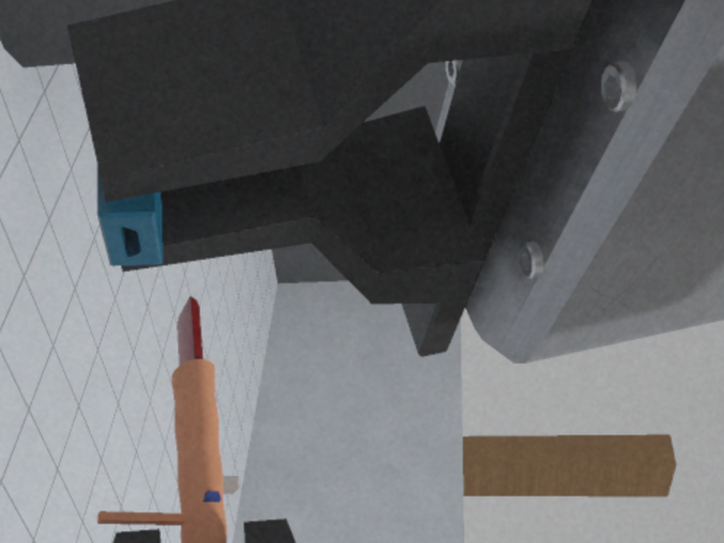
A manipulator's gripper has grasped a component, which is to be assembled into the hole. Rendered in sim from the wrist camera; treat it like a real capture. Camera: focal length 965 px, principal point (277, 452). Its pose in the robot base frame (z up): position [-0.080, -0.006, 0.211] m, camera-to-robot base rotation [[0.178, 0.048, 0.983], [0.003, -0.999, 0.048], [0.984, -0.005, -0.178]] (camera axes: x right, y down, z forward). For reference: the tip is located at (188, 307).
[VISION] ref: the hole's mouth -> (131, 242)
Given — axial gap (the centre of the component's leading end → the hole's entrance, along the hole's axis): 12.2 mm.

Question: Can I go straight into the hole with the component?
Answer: No. Twist the component 19.4° counterclockwise, as seen from its rear end. Shift the component 6.3 mm left and 6.4 mm farther from the camera. Then guide it straight in.

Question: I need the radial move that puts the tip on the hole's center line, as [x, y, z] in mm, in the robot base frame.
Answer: [3.9, -2.1, -7.7]

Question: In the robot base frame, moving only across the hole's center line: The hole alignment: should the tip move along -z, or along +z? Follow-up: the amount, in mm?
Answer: 7.7 mm -z

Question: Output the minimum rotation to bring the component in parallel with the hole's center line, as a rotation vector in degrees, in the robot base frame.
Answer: [2, -1, 0]
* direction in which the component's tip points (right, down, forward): [-0.09, -0.93, 0.36]
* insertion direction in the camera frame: [-0.06, -0.93, 0.35]
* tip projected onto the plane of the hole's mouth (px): (185, 211)
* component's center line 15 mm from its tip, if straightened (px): (192, 435)
